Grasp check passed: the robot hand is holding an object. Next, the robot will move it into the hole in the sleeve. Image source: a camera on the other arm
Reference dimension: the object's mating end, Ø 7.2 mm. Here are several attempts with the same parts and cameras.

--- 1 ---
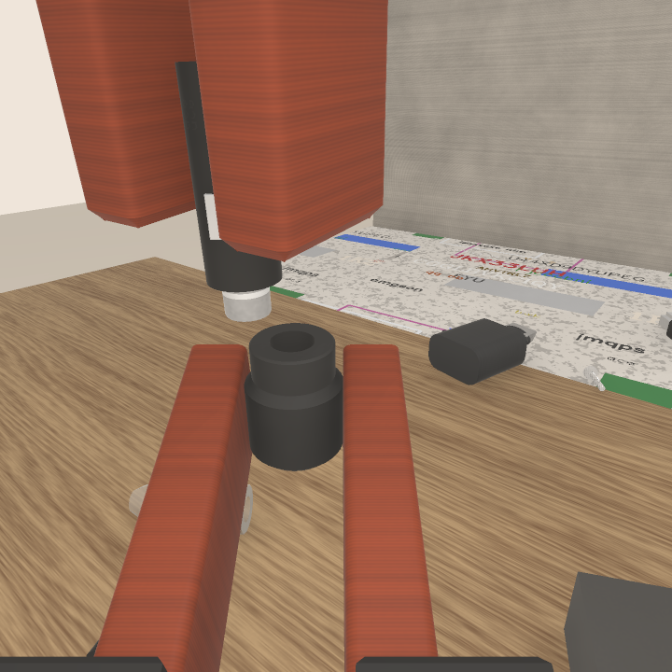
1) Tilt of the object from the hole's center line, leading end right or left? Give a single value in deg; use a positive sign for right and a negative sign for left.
+1.3
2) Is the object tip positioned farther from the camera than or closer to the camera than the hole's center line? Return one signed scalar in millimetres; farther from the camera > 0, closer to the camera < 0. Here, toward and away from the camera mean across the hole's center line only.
-8.4
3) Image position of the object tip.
(248, 312)
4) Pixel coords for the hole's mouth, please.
(292, 341)
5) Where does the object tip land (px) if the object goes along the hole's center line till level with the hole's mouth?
(253, 367)

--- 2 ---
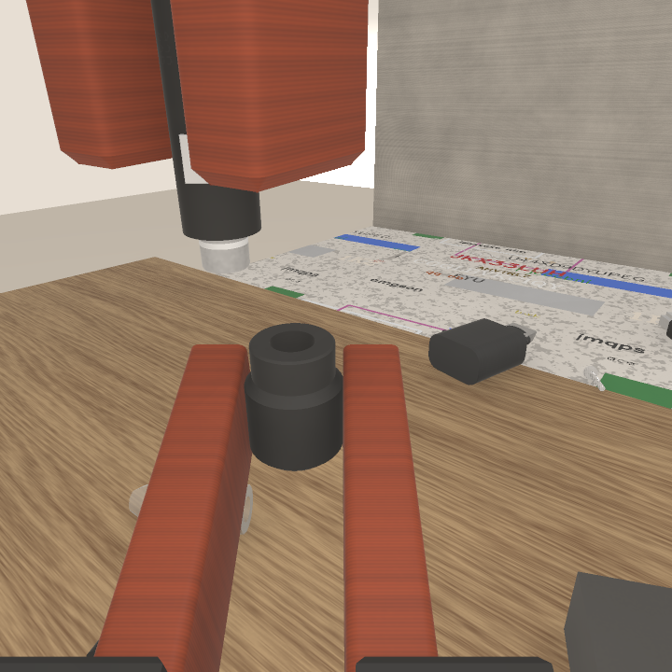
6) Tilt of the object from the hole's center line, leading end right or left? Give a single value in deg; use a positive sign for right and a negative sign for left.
0.0
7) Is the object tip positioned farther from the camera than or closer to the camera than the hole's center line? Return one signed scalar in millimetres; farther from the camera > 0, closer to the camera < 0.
-6.5
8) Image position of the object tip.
(226, 265)
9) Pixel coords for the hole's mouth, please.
(292, 341)
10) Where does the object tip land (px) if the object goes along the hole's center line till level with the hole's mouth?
(236, 363)

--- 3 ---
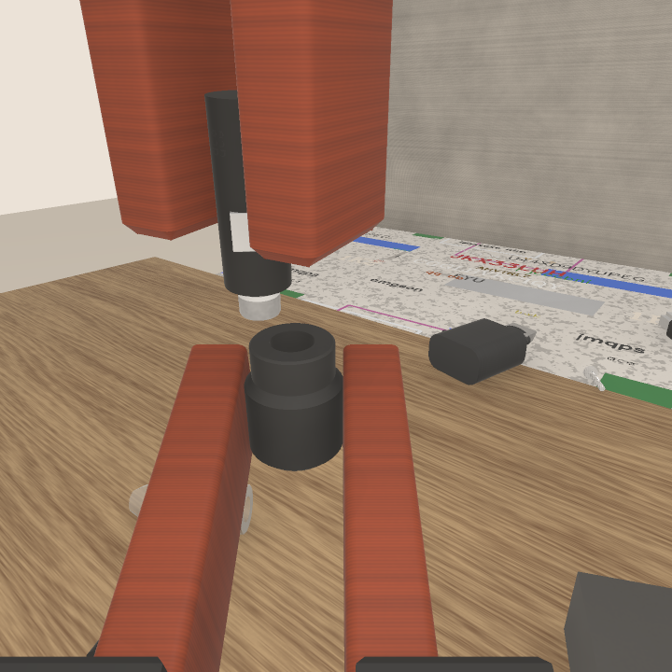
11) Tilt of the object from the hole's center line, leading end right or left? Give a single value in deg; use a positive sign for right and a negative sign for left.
-0.4
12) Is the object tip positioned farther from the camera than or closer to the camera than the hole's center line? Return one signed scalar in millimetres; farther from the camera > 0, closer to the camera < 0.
+1.0
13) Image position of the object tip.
(260, 311)
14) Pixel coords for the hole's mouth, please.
(292, 341)
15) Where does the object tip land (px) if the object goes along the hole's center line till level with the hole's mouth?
(262, 340)

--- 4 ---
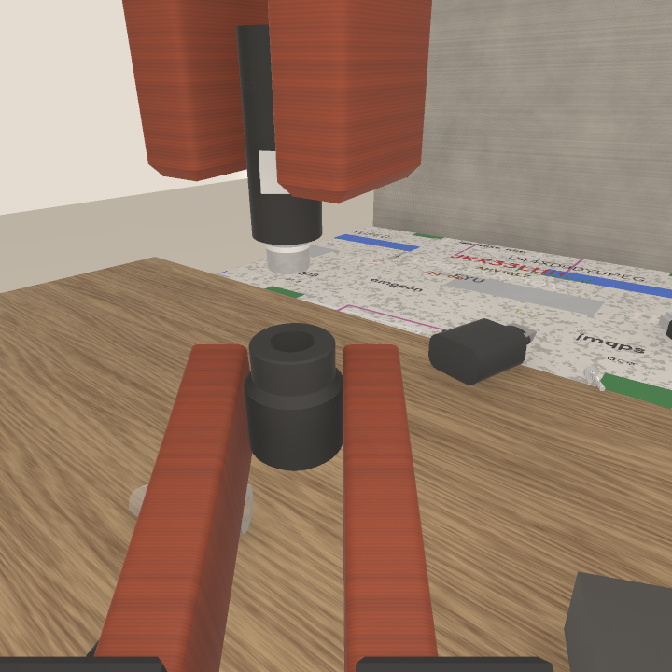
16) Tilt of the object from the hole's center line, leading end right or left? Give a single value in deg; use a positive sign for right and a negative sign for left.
0.0
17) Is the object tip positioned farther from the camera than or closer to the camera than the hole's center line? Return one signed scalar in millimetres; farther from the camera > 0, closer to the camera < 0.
0.0
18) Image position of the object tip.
(288, 267)
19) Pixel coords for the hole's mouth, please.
(292, 341)
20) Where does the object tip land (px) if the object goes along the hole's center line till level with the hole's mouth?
(292, 341)

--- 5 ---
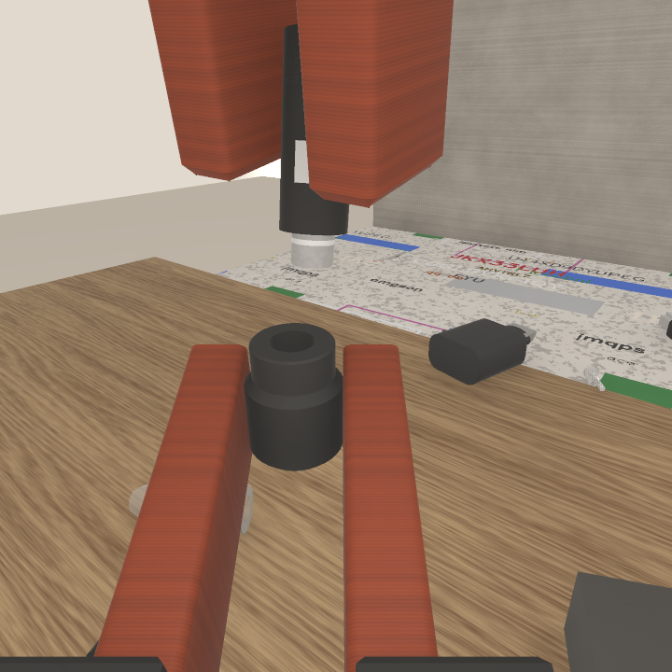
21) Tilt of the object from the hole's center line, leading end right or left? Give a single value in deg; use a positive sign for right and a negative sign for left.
-4.0
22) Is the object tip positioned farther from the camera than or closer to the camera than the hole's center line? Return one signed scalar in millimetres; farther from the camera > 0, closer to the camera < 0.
+0.7
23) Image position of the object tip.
(312, 264)
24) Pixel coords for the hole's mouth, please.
(292, 341)
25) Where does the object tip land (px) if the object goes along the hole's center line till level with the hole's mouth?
(313, 338)

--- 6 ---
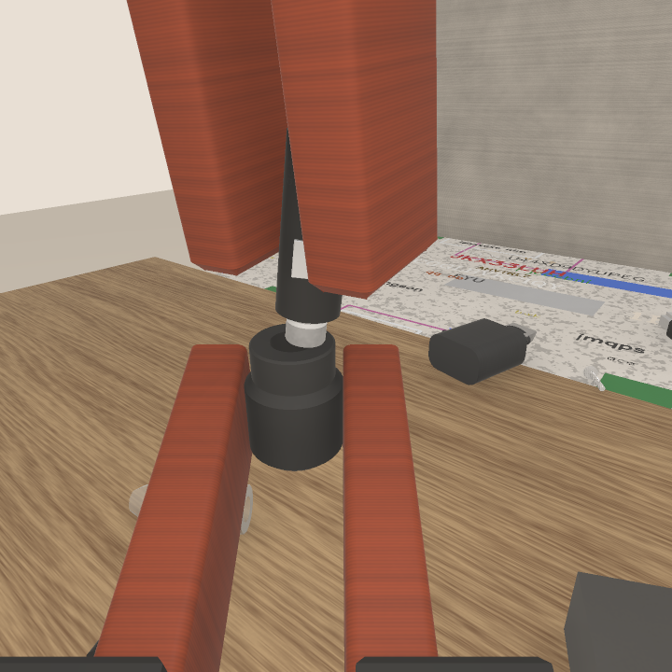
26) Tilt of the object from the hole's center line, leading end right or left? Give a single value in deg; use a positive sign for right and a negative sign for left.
-6.5
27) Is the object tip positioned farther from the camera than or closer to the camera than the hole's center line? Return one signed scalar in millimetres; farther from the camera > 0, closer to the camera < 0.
-0.4
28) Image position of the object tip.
(305, 338)
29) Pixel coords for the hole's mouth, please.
(292, 341)
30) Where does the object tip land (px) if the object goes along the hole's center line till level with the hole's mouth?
(305, 341)
